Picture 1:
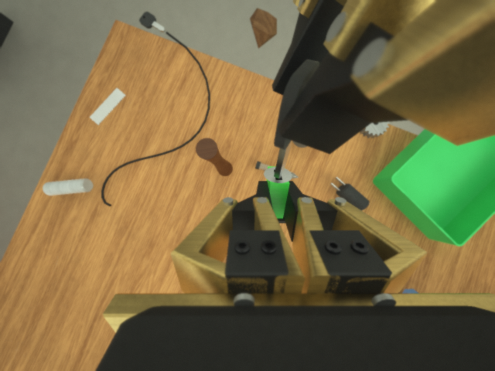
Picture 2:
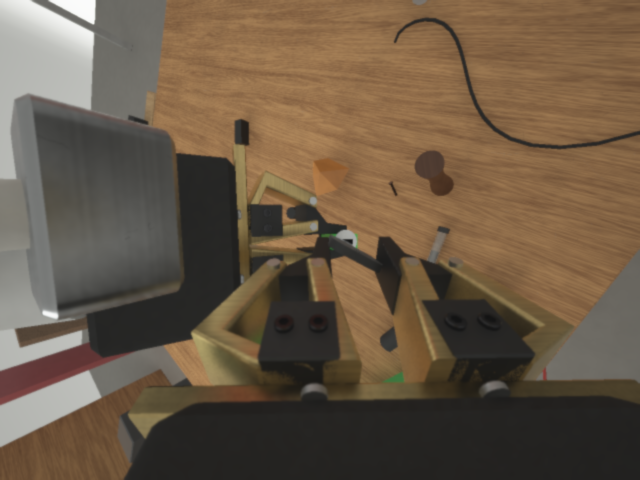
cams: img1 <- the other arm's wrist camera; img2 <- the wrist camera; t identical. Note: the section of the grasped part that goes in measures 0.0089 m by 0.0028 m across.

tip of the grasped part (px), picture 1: [278, 175]
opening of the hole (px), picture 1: [277, 174]
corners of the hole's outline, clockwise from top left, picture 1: [273, 169], [279, 169], [282, 180], [275, 180]
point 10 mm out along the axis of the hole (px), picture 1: [280, 158]
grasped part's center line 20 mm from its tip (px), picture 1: [286, 145]
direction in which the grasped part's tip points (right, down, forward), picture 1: [-0.02, 0.59, 0.81]
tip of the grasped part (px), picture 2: [343, 242]
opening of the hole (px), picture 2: [345, 241]
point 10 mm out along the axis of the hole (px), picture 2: [352, 243]
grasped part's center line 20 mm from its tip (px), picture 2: [348, 247]
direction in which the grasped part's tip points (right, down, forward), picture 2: [-0.01, -0.11, 0.99]
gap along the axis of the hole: 1 mm
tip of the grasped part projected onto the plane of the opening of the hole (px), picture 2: [343, 242]
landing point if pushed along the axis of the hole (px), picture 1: [278, 176]
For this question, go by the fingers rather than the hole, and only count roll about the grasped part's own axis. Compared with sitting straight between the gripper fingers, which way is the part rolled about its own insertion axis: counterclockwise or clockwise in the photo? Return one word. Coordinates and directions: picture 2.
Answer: clockwise
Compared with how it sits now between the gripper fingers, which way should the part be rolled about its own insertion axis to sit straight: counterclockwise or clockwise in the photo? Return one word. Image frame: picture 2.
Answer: counterclockwise
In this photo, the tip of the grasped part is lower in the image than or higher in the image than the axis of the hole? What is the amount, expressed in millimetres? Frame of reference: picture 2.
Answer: 1 mm lower
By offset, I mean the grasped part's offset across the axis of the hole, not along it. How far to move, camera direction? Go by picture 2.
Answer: 2 mm away from the camera.
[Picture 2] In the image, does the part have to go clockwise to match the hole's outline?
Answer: No.
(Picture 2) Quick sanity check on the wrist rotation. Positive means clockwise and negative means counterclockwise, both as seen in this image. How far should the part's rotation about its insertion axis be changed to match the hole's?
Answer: -29°
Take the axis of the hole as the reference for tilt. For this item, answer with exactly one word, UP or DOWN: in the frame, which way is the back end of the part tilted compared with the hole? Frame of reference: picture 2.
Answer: DOWN
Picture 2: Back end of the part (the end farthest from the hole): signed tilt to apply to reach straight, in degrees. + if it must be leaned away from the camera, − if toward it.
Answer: 14°
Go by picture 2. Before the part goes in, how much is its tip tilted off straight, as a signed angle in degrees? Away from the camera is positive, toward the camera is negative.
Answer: +14°
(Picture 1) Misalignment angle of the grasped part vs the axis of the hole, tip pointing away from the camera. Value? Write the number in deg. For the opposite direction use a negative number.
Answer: 15
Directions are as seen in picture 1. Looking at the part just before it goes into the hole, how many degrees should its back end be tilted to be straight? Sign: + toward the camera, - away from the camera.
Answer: -15°
